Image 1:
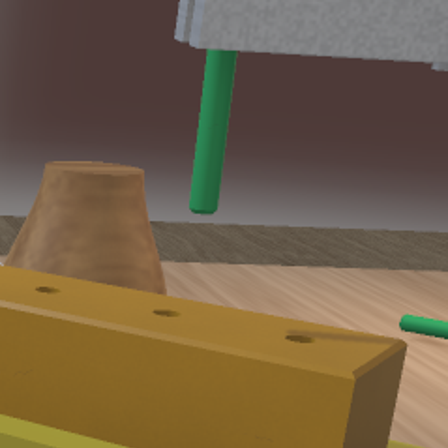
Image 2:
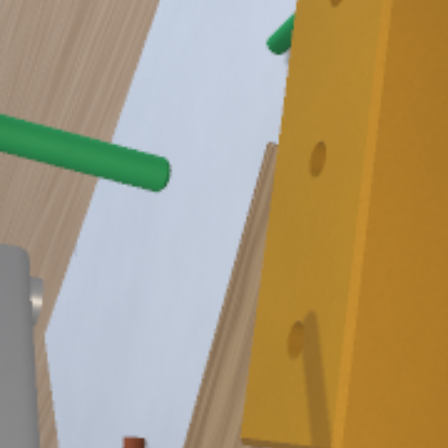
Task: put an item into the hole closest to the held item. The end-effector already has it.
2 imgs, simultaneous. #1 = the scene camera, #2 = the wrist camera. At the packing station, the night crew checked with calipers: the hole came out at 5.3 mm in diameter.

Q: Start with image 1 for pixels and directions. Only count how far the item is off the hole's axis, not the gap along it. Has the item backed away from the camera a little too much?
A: No

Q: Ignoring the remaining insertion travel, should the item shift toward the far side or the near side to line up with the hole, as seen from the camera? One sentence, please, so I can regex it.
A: It should shift toward the far side.

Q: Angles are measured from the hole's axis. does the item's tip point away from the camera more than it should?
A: no

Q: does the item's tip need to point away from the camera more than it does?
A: yes

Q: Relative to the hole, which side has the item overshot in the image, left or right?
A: Right
